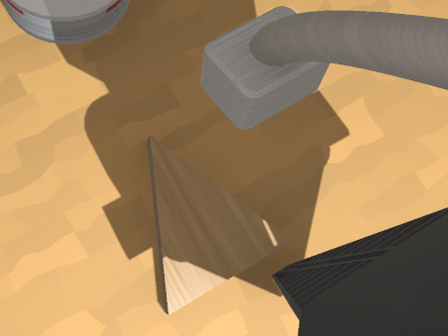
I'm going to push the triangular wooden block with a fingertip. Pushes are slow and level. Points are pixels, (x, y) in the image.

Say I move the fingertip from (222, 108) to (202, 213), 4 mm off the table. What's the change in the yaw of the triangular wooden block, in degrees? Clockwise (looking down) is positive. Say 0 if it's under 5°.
0
